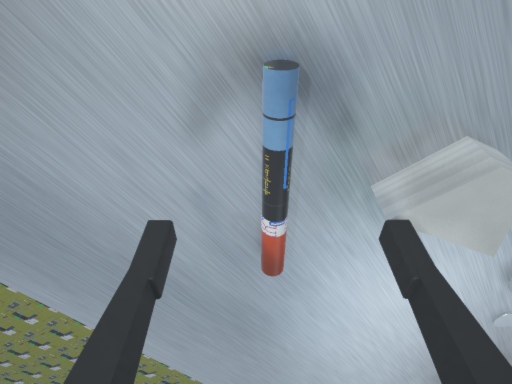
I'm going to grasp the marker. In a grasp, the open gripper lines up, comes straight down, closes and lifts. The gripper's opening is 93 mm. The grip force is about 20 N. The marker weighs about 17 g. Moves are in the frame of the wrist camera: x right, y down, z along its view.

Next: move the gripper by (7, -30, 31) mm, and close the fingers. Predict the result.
It's held firmly, and lifts cleanly.
